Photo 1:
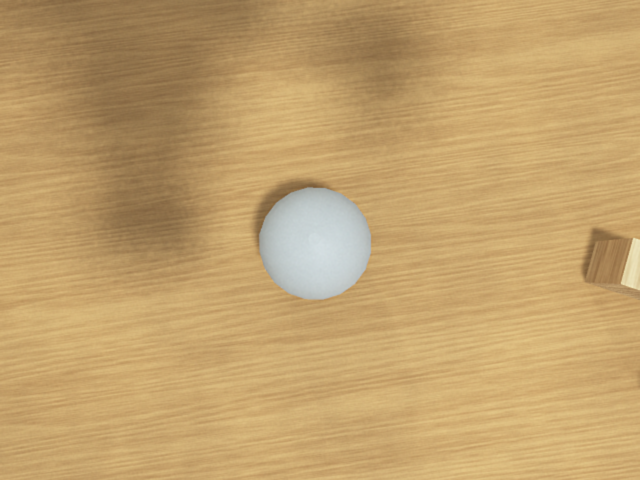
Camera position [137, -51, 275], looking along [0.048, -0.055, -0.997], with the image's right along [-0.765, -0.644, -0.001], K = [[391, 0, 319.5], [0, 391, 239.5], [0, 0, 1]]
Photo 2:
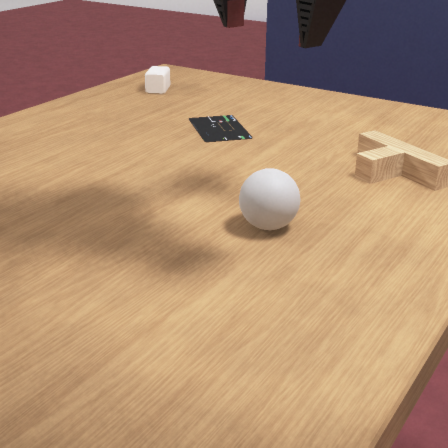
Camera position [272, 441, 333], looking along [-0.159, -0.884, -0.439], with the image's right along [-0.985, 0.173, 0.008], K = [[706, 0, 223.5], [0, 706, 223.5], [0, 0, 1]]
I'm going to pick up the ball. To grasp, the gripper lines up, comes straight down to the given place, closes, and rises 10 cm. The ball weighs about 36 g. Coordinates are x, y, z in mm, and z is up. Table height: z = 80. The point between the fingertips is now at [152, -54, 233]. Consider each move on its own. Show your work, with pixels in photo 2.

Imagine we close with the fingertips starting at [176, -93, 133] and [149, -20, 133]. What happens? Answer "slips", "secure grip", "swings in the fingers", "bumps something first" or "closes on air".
Open fingertips: [225, 151] and [279, 184]
Their height above the table: 53 mm
Way in: clear.
Between the pads: nothing. They close 6 mm short of it.
Answer: closes on air

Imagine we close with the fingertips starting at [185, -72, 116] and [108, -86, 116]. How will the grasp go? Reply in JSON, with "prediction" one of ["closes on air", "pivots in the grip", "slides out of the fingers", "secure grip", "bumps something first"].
Open fingertips: [218, 181] and [306, 169]
Their height above the table: 36 mm
Way in: clear.
The fingers overlap it by 8 mm from their tips.
They meet a corner or a slope.
That's too steep for friction to hold.
Answer: {"prediction": "slides out of the fingers"}

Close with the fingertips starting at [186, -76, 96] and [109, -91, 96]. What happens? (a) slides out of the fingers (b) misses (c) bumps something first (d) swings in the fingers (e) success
Open fingertips: [216, 202] and [302, 189]
Their height above the table: 16 mm
Way in: clear.
The fingers overlap it by 24 mm from their tips.
They meet a corner or a slope.
That's too steep for friction to hold.
Answer: a
